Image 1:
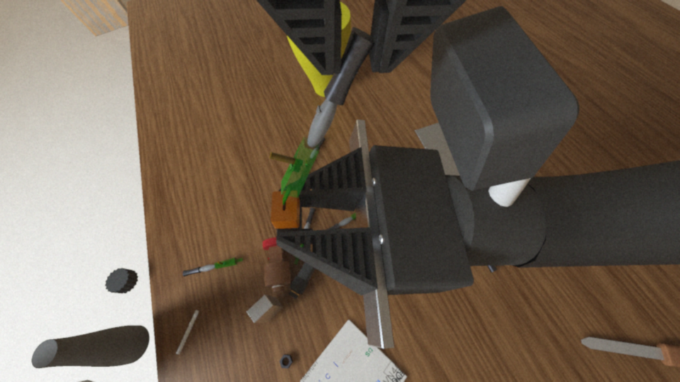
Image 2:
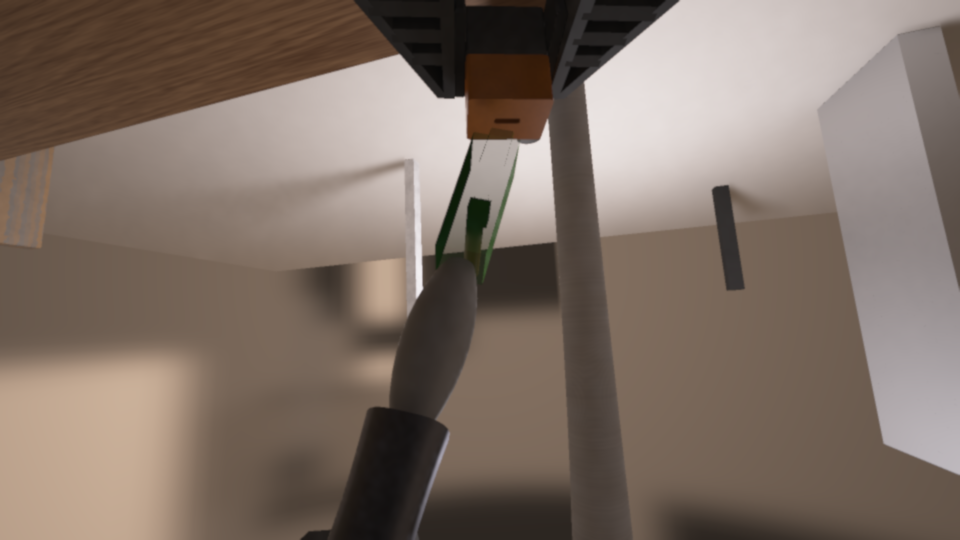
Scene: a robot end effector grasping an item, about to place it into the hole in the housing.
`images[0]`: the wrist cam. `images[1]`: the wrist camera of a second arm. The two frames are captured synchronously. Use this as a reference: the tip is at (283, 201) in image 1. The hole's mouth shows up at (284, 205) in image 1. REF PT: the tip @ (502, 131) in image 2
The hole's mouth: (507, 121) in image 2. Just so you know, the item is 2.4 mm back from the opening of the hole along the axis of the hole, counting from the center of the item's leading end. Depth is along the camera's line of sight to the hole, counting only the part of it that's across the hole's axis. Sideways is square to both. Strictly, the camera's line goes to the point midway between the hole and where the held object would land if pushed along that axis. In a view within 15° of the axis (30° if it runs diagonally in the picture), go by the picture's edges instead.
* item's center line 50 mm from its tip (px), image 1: (322, 121)
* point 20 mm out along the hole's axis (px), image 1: (276, 187)
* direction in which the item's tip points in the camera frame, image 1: [-0.43, 0.64, 0.64]
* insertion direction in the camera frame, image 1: [-0.02, 0.45, 0.89]
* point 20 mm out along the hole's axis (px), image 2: (513, 210)
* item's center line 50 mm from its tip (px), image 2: (437, 336)
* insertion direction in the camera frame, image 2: [-0.04, -0.96, 0.26]
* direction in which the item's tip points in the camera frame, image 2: [0.19, -0.72, 0.66]
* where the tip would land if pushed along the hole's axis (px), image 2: (501, 121)
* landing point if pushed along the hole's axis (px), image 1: (284, 203)

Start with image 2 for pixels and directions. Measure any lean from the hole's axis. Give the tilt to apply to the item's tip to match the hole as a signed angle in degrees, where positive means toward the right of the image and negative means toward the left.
-10°

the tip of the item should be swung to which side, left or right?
left

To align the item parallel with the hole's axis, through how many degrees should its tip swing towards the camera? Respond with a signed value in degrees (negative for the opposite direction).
29

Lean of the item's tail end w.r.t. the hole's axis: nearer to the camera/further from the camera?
nearer

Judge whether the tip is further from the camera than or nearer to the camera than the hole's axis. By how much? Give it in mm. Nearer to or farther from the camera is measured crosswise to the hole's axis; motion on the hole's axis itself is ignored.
nearer, 0.2 mm

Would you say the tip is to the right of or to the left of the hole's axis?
left

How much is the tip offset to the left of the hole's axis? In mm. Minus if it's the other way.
1.2

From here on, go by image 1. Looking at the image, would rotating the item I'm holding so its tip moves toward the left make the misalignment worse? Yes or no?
Yes

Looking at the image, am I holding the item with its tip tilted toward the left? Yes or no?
Yes
